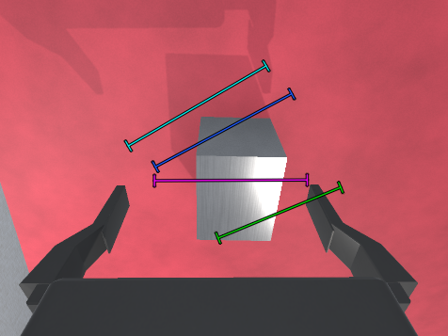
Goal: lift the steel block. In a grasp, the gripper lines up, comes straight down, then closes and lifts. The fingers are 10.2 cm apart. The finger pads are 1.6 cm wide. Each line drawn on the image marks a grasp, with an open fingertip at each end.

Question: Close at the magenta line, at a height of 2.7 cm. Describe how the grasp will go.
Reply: It's held firmly, and lifts cleanly.
